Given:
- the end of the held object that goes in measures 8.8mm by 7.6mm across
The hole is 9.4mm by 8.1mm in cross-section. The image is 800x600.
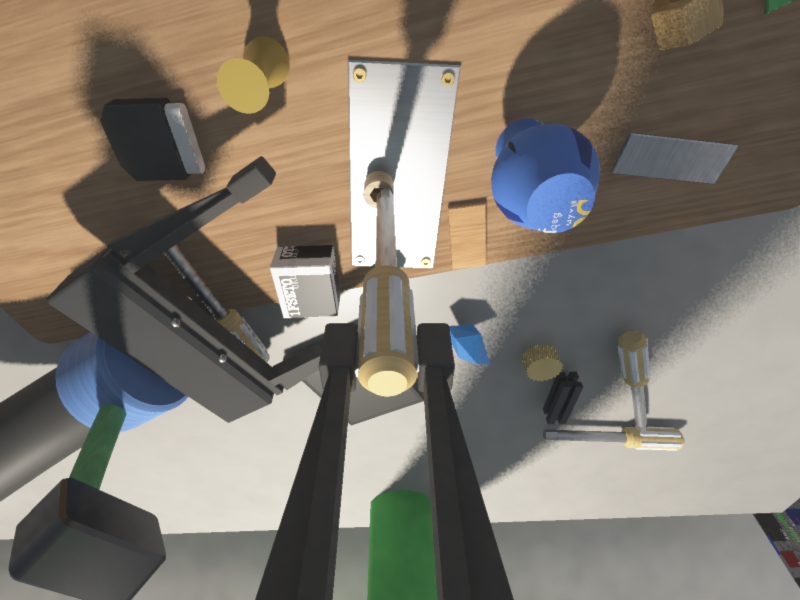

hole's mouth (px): (378, 195)
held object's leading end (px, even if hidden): (385, 195)
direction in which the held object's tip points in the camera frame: [-0.02, -0.63, 0.77]
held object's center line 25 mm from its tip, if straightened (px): (384, 220)
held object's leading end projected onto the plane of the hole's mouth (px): (385, 195)
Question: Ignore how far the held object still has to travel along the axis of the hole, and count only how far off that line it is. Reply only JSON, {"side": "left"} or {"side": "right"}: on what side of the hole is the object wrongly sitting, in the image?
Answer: {"side": "right"}
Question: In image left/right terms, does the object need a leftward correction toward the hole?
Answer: Yes
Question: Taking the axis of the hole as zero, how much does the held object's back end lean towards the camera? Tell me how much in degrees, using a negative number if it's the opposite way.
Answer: 1
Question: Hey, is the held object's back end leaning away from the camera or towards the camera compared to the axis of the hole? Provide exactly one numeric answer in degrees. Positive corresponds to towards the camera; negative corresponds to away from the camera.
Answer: 1
